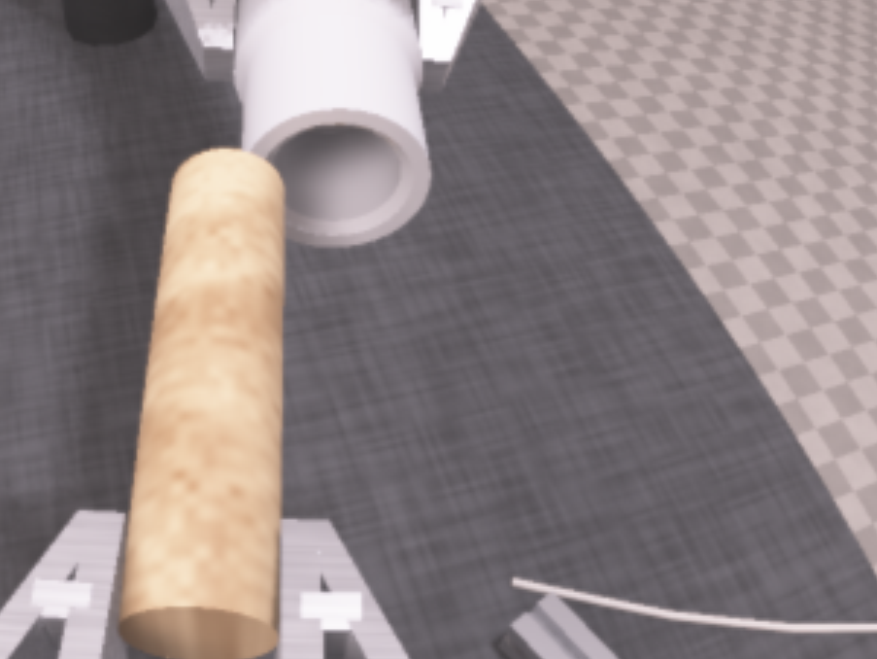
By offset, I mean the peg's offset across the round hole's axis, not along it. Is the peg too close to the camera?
Yes.

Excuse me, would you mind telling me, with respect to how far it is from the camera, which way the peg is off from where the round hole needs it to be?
Too near the camera

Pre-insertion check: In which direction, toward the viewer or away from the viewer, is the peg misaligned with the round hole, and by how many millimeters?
Toward the viewer, 1 mm

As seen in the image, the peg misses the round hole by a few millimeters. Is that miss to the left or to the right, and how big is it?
To the left, 12 mm

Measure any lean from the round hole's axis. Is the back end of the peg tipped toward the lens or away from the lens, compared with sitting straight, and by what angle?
Toward the lens, 2°

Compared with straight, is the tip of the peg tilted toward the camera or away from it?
The tip is tilted 2° away from the camera.
